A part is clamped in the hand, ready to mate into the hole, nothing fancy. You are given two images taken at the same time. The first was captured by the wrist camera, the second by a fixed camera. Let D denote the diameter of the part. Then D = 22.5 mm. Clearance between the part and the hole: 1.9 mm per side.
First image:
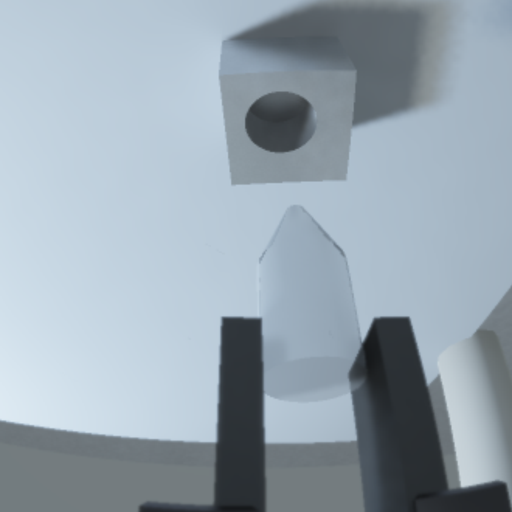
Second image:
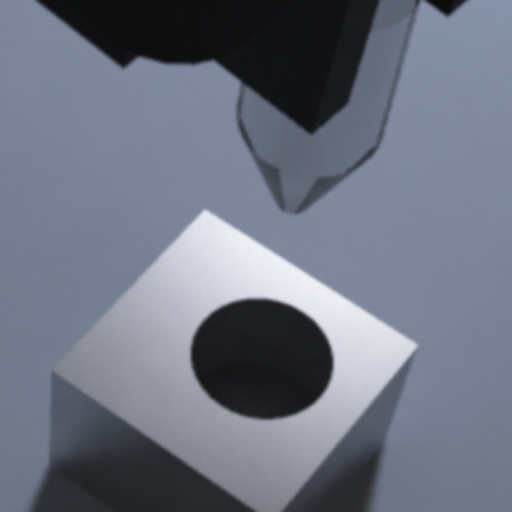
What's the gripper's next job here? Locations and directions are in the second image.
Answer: It's lined up and straight, so push it straight in.
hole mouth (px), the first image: (281, 123)
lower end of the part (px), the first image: (295, 212)
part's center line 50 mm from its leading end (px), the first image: (312, 378)
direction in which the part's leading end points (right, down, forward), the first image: [0.03, -0.75, 0.66]
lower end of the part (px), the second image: (292, 200)
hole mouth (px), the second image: (262, 357)
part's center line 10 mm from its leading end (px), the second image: (301, 160)
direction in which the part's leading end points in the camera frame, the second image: [-0.05, 0.54, 0.84]
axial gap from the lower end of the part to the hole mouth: 47.5 mm
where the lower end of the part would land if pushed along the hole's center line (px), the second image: (259, 358)
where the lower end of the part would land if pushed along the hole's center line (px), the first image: (282, 123)
